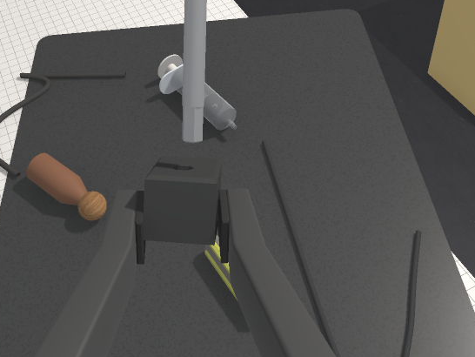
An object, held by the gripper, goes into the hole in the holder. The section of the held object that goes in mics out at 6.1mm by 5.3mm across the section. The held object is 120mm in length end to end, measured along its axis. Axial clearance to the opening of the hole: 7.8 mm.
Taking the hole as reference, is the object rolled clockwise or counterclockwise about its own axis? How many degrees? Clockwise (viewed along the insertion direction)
clockwise, 16.2°
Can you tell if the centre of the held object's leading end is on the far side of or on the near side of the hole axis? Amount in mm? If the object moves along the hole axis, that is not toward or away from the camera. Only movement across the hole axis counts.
near side, 1.2 mm
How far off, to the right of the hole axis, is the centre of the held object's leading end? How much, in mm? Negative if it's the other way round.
2.5
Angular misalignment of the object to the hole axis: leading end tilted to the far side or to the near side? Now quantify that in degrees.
far side, 2.2°
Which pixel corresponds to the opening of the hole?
x=182, y=167
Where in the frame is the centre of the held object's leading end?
x=192, y=140
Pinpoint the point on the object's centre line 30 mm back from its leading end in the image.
x=194, y=33
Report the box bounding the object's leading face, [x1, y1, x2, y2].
[182, 138, 202, 143]
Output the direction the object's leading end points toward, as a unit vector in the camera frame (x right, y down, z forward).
[-0.03, 1.00, 0.06]
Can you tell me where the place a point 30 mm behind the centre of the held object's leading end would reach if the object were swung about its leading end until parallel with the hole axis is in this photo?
x=196, y=33
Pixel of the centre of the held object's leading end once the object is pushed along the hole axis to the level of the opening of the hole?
x=191, y=168
